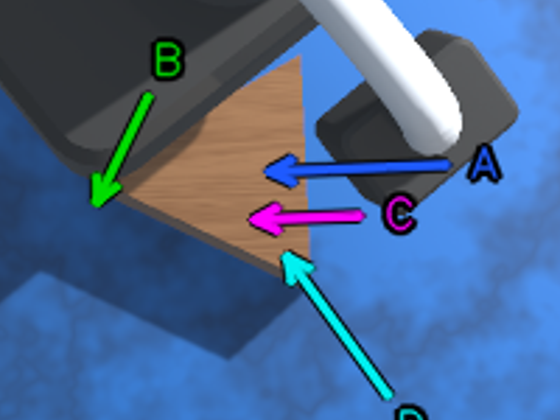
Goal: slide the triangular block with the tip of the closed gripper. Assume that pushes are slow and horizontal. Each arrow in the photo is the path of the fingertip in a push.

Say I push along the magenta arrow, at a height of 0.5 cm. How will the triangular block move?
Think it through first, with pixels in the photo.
The push goes from (359, 215) to (254, 219).
In the photo, it goes mostly left.
The center of mass is at (232, 177).
The push's line passes below the center of mass.
Pushing left, below the center of mass, turns it clockwise.
Answer: It slides, and turns clockwise by about 40° (seen from above).
